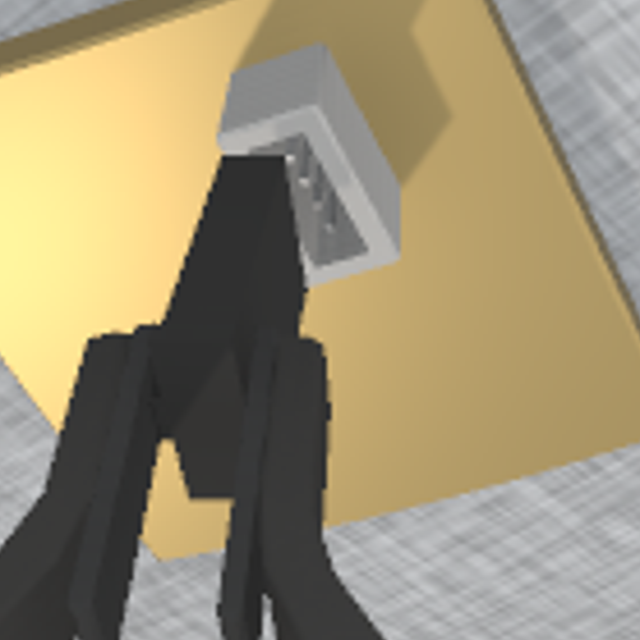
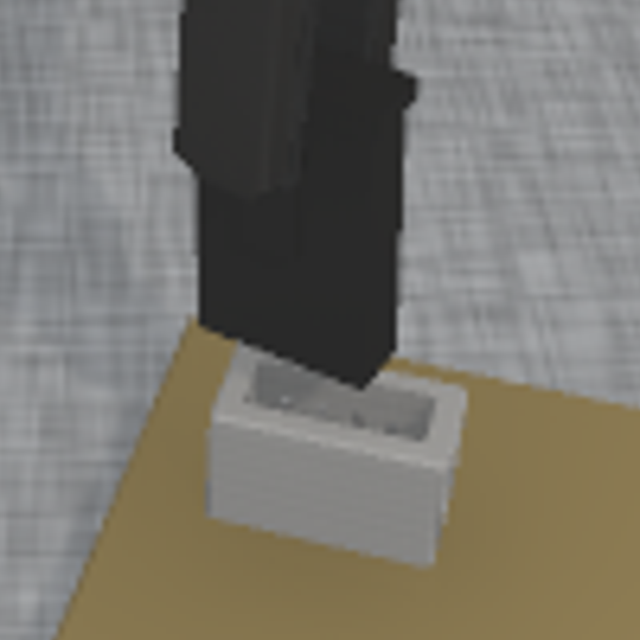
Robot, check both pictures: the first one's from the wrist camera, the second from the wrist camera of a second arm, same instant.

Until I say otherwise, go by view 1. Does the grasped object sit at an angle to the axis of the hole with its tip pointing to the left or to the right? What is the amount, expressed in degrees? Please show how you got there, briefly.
Tip at (265, 224)
20 mm back along its center line: (225, 365)
If it were straight, that would be at (242, 374)
The difference has a component of 17.6 px to the left
At about 13.24 px/mm, that's 17.6 / 13.24 = 1.3 mm
Its back end leans asin(1.3 / 20) = 4° that way, so its tip points to the right
Final answer: Right, 4°

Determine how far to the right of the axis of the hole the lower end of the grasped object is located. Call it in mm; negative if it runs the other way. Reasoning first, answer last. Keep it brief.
Tip at (265, 224), hole at (309, 203)
Gap along the axis ≈ 7.1 mm
Pushed straight in, it lands at (272, 179)
Its miss has a component of 39.3 px to the left
Scale that way ≈ 10.87 px/mm
Offset = 39.3 / 10.87 = 3.6 mm
Final answer: -3.6

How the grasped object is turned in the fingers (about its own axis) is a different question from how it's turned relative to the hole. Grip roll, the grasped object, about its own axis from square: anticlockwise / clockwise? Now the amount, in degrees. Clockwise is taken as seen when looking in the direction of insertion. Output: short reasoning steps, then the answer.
Across its tip, its midline runs from (235, 224) to (296, 223)
Square in the fingers, that would run from (235, 222) to (297, 224)
So it's rolled about 4° anticlockwise
Final answer: Anticlockwise, 4°

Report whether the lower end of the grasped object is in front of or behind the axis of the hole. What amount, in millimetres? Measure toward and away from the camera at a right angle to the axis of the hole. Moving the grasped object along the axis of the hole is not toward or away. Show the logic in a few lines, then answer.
View 1: tip at (265, 224), hole at (309, 203)
View 2: tip at (296, 341), hole at (340, 399)
Let g be the gap along the axis, d the offset away from view 1's camera, and s the offset to the right in view 1
s ≈ -3.6 mm
In view 1 it looks 2.4 mm out along the axis: 0.6 g + 0.8 d + 0.02 s = 2.4
In view 2 it looks 4.2 mm out along the axis: 0.74 g - 0.42 d + 0.53 s = 4.2
Solving: g = 7.0 mm, d = -2.2 mm
Final answer: In front, 2.2 mm

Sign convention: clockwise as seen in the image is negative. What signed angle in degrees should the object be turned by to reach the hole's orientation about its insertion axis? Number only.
16
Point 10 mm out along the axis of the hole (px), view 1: (301, 268)
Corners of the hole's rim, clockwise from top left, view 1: (246, 150), (303, 132), (370, 252), (314, 268)
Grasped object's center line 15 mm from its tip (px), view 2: (297, 196)
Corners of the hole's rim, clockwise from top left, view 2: (259, 359), (437, 396), (425, 442), (242, 402)
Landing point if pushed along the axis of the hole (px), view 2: (290, 405)

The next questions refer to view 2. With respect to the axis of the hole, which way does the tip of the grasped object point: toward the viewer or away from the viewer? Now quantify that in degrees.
Away, 2°
